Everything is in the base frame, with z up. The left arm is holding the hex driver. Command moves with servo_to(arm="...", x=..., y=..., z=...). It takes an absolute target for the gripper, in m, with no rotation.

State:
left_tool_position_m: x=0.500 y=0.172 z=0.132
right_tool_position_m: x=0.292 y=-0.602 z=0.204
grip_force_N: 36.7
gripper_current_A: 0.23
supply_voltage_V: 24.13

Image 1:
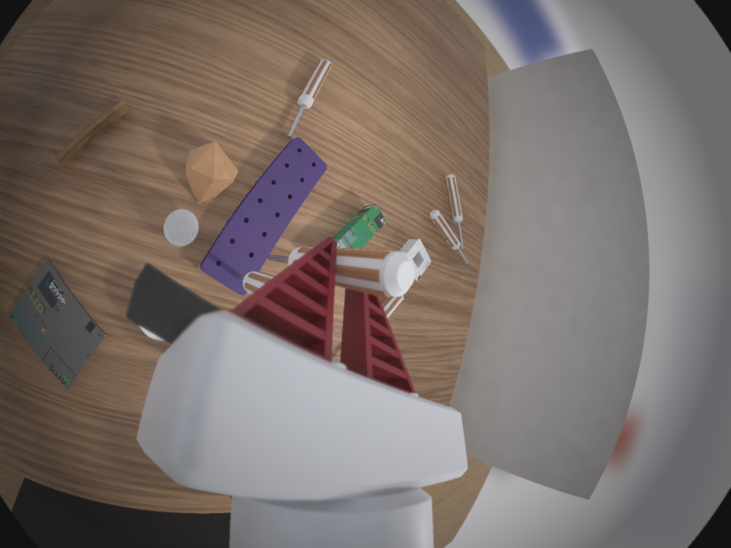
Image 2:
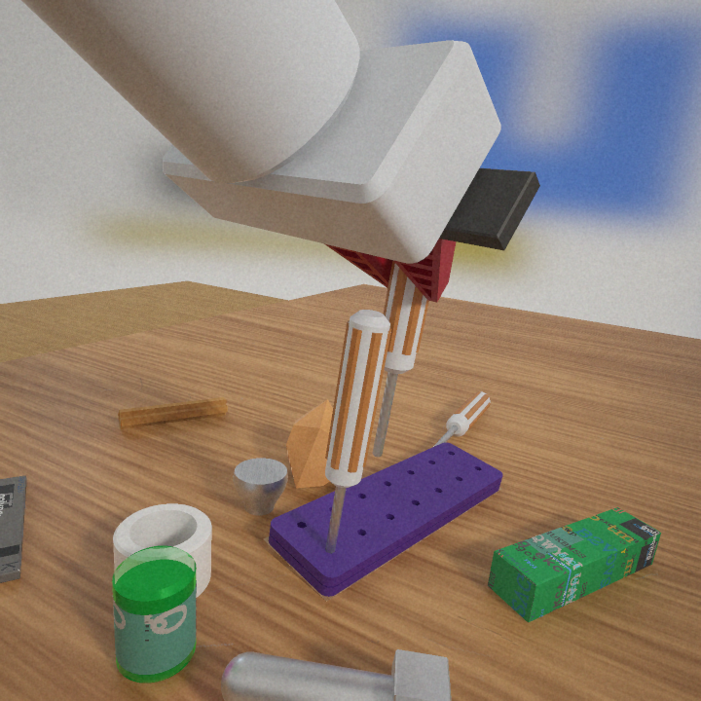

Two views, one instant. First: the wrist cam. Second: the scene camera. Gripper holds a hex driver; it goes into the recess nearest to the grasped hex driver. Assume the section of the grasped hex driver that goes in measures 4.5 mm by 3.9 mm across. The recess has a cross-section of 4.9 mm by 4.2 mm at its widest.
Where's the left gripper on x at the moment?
0.500
